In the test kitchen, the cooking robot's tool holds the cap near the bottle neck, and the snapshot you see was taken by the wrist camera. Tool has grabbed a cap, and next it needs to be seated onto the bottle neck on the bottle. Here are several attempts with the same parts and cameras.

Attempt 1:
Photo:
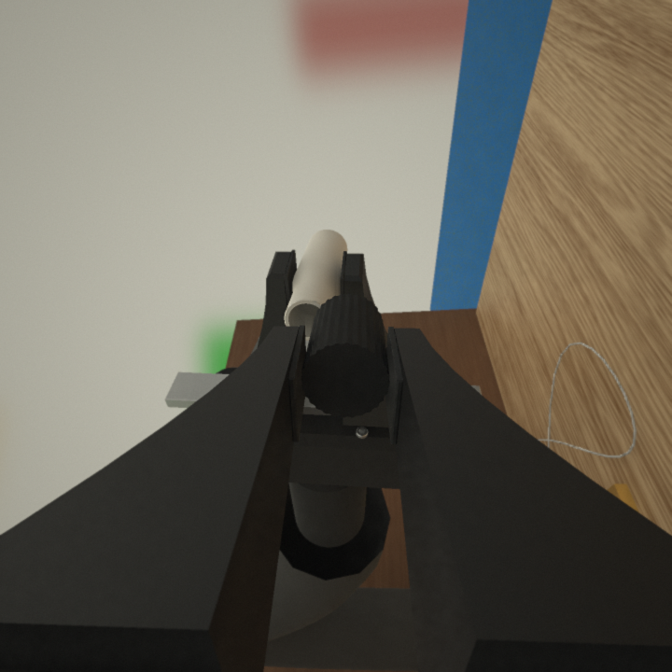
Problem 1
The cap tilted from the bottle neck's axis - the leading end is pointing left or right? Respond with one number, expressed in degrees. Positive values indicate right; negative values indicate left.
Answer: -0.6

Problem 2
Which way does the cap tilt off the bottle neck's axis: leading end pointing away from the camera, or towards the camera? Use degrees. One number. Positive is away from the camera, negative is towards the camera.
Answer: 3.5
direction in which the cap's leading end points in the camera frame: [0.05, -0.46, 0.89]

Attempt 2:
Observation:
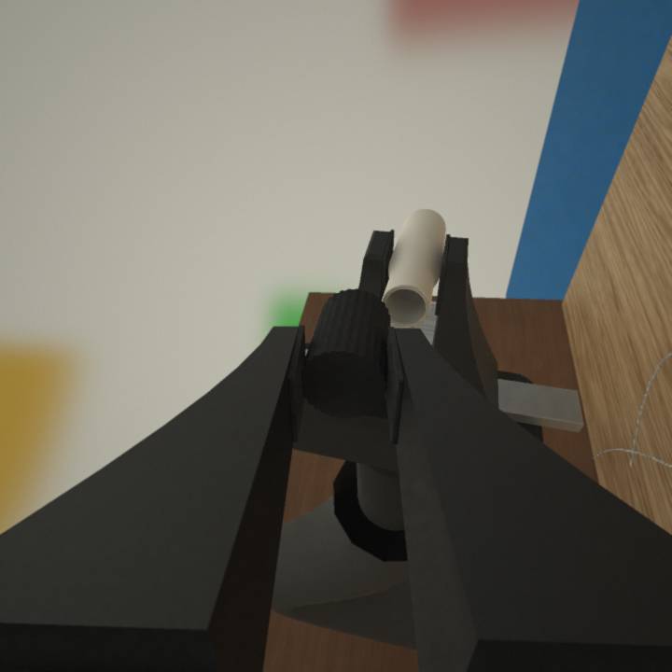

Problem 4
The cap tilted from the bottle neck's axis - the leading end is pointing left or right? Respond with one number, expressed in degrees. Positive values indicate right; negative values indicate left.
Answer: -6.3

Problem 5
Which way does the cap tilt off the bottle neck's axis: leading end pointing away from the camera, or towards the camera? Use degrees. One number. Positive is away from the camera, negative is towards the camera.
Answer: 1.6
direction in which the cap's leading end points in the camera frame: [0.14, -0.55, 0.82]

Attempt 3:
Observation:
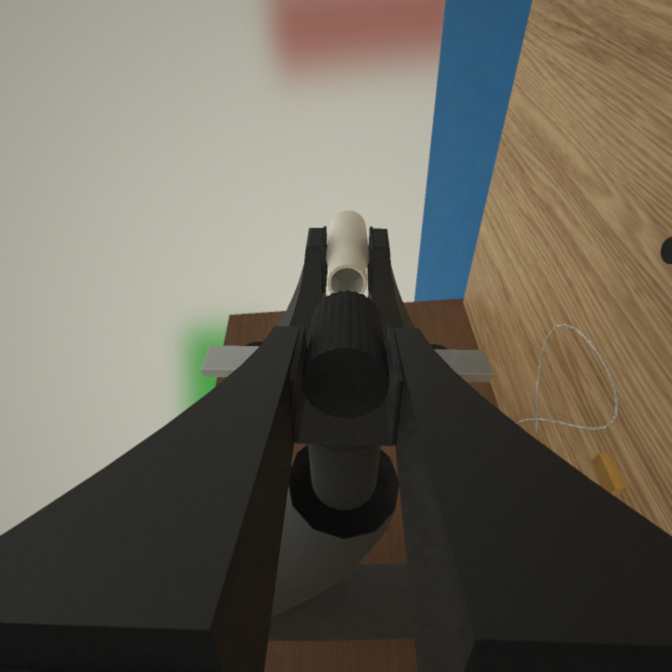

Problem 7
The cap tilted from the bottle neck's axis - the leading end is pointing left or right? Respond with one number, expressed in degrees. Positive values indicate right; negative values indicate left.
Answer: 0.0

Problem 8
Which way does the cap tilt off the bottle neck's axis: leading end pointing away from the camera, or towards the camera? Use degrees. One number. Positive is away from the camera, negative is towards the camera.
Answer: 0.0
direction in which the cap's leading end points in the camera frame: [0.03, -0.51, 0.86]

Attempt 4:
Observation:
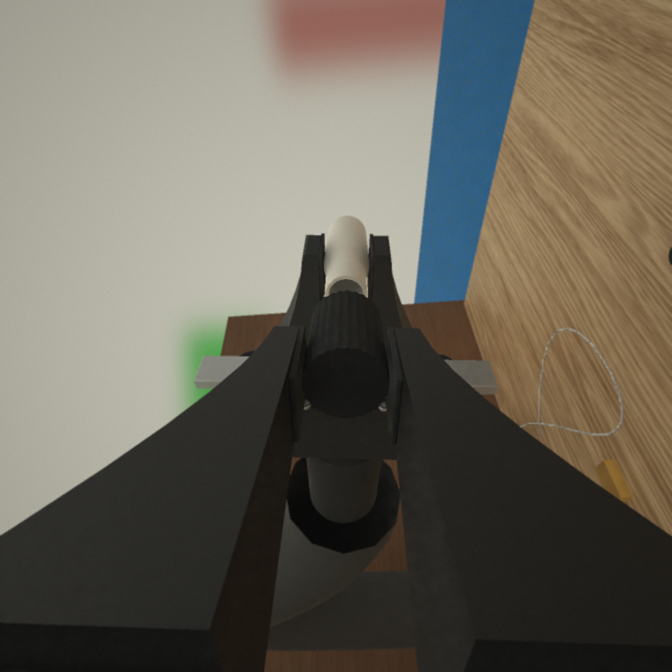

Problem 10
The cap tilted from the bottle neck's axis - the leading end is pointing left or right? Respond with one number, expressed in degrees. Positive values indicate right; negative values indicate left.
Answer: -0.2

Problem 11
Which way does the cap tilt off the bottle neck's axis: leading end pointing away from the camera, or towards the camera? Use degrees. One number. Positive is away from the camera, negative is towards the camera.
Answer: 0.0
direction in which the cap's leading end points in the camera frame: [0.03, -0.51, 0.86]

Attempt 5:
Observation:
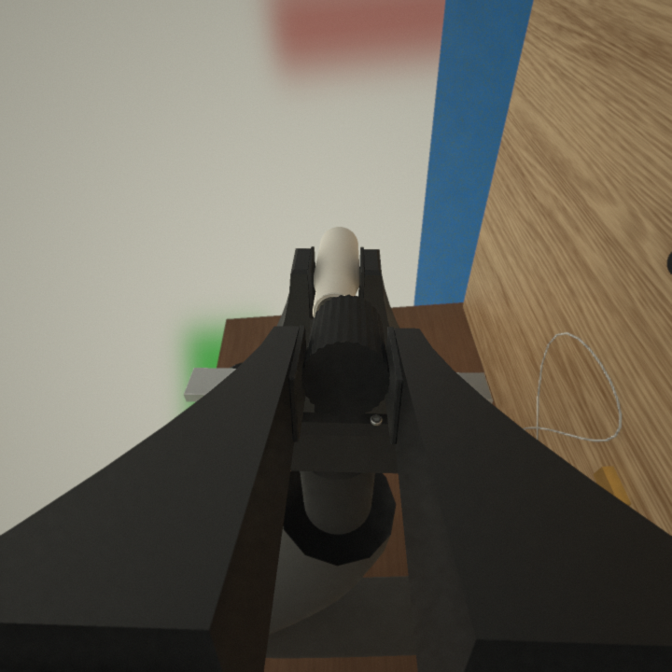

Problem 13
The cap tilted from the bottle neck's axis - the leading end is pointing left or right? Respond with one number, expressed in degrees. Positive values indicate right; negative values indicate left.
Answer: 0.6

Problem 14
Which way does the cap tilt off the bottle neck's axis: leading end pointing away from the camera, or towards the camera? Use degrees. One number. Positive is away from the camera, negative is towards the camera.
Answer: 5.2
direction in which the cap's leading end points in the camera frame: [0.04, -0.43, 0.90]

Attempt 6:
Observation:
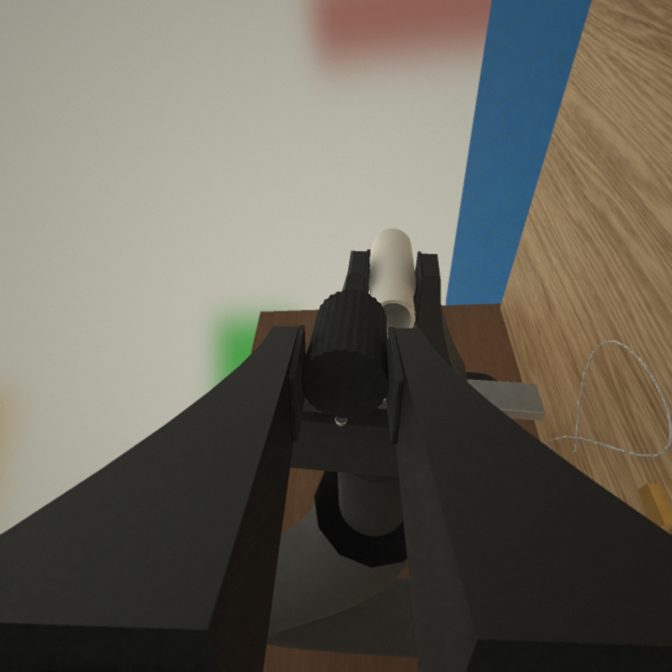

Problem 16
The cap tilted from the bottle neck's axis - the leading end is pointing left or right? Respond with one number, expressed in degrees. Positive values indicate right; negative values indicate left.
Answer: -1.0

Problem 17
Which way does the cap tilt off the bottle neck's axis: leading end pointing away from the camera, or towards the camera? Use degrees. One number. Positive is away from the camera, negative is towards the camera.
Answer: -0.8
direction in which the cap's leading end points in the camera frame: [0.09, -0.54, 0.84]

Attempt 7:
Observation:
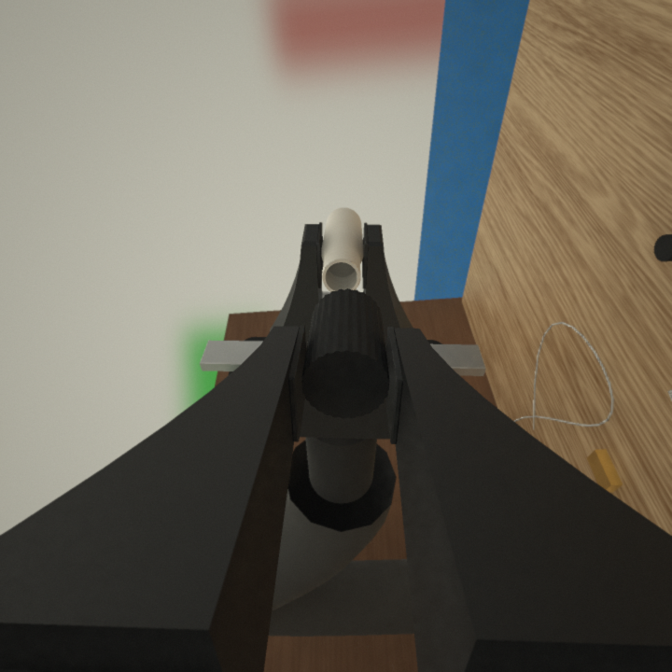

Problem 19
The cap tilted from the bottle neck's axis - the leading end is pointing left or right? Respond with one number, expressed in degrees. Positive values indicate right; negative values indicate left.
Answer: 0.2

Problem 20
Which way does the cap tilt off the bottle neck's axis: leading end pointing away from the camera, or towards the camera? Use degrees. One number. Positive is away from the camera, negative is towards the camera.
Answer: -2.4
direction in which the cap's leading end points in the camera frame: [0.03, -0.55, 0.84]

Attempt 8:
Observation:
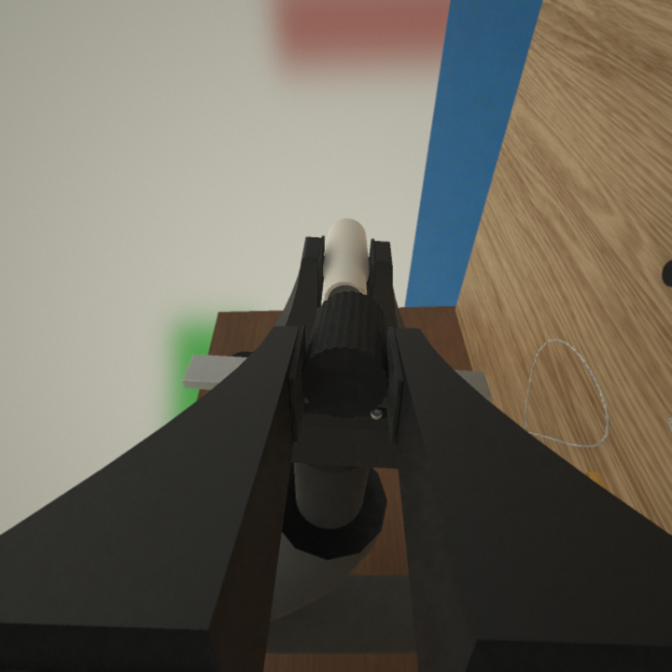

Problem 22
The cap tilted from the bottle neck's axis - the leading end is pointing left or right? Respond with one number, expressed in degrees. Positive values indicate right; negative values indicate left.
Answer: 2.9

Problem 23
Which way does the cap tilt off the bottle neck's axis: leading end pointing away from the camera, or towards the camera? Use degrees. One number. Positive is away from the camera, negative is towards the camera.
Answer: 0.5
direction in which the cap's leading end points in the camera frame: [0.08, -0.50, 0.86]
